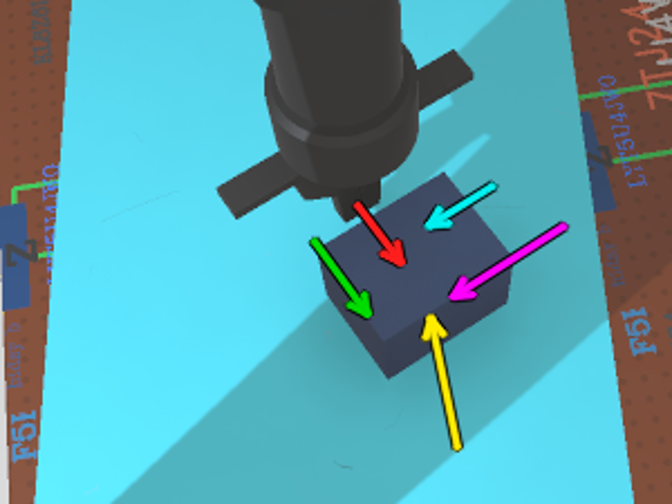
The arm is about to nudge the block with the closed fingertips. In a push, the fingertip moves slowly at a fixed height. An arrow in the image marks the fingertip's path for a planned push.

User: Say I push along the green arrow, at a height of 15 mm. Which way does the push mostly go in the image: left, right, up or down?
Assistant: down

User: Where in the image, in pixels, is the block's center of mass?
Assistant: (415, 277)

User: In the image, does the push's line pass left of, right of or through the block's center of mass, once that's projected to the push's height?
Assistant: Left of it

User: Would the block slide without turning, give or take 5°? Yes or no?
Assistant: No
